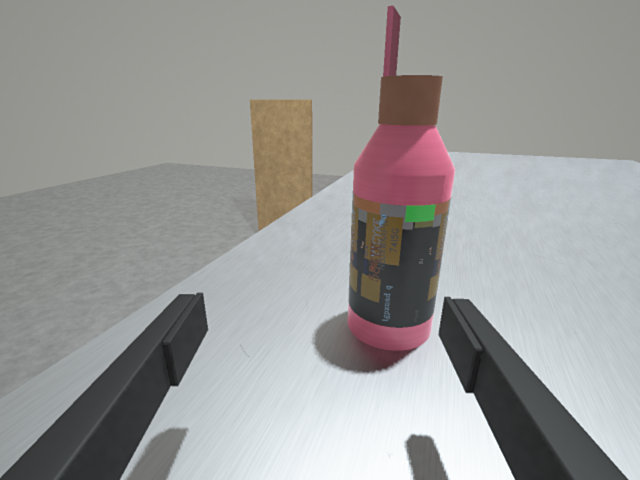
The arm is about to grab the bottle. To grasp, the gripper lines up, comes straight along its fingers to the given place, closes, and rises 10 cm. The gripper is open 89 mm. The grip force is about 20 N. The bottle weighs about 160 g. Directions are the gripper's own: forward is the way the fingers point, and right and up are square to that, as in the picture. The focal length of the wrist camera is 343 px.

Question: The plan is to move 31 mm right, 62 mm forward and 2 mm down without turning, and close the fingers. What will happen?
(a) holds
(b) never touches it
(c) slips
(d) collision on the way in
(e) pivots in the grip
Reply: a

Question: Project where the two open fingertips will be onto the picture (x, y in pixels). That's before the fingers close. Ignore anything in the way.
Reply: (299, 251) and (463, 253)

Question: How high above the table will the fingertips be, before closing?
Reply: 50 mm
